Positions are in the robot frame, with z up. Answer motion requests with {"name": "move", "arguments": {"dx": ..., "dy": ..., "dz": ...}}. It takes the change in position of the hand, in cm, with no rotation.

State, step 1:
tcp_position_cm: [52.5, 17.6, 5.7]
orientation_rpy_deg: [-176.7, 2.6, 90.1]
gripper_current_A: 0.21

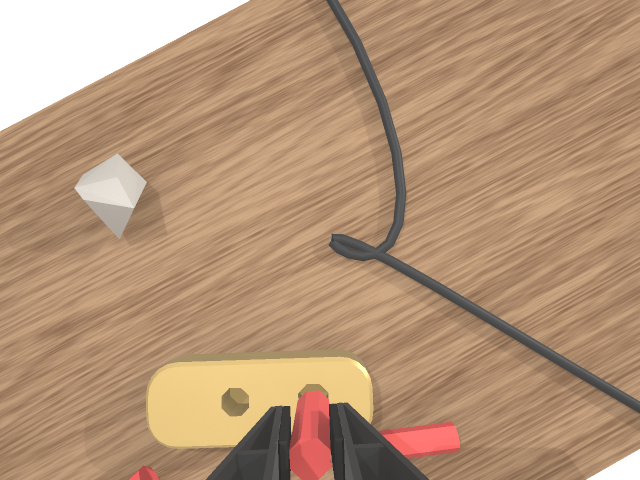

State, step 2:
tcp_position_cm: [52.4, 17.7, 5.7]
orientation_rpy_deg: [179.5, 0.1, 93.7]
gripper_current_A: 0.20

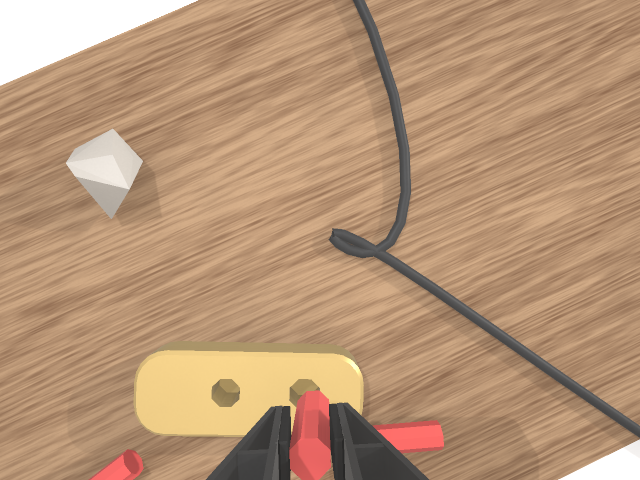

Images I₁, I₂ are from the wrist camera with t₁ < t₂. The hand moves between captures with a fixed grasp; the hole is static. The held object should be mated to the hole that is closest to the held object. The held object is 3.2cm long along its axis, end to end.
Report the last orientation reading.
[179.5, 0.1, 93.7]

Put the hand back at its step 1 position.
{"name": "move", "arguments": {"dx": 0.1, "dy": -0.1, "dz": 0.0}}

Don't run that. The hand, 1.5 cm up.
{"name": "move", "arguments": {"dx": 0.0, "dy": 0.0, "dz": 1.5}}
